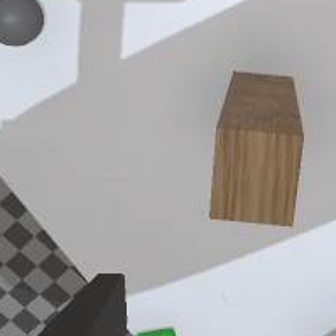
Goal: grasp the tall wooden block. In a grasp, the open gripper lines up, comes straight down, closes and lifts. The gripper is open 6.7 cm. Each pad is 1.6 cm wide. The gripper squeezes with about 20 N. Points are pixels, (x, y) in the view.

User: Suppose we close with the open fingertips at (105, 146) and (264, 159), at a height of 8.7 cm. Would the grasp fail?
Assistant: Yes.
